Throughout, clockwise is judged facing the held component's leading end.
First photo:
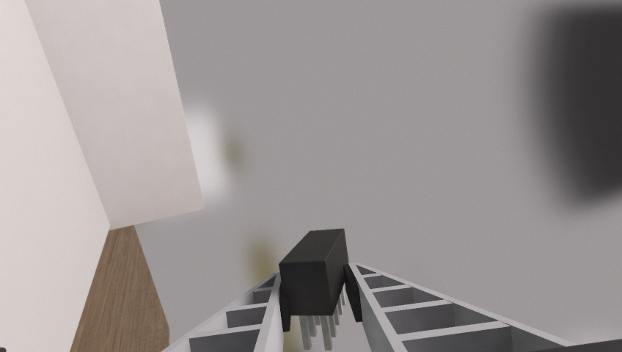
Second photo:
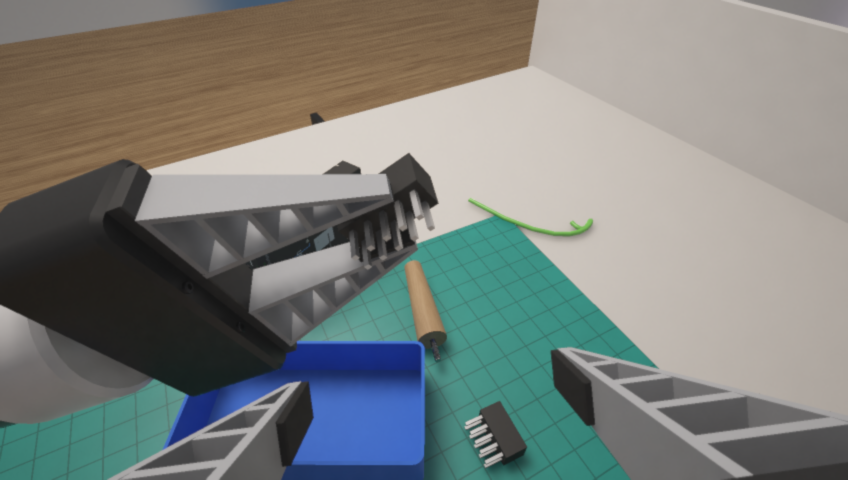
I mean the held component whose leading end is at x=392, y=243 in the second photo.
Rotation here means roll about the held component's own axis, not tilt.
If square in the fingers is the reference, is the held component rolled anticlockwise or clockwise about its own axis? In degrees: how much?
Anticlockwise, 17°
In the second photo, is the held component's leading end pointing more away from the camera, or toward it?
Toward
